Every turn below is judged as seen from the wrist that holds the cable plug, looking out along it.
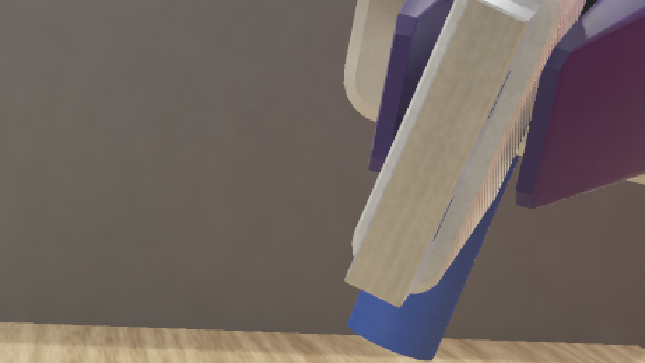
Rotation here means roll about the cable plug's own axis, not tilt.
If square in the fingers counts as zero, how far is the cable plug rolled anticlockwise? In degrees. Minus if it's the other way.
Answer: 12.9

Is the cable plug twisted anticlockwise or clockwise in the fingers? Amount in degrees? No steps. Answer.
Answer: 12.9 degrees anticlockwise
